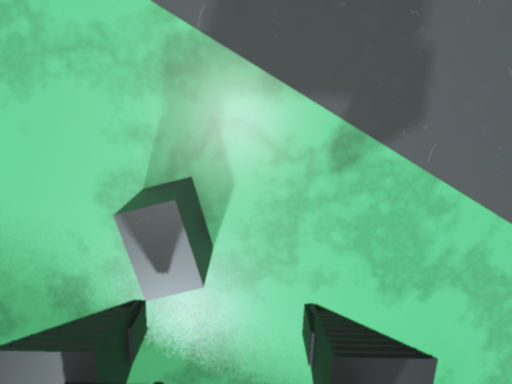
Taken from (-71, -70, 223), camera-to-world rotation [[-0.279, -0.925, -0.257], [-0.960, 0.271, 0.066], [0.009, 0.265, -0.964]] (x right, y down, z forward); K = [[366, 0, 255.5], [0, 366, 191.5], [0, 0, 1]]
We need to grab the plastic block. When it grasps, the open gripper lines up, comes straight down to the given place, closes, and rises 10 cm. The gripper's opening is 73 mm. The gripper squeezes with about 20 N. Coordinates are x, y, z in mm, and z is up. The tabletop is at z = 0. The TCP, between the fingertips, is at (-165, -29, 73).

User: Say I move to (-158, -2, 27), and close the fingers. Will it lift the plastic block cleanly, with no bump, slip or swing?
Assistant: Yes.

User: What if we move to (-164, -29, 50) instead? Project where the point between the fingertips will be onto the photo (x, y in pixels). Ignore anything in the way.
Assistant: (227, 288)

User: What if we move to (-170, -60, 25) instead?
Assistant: (283, 262)

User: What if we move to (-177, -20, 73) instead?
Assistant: (213, 342)
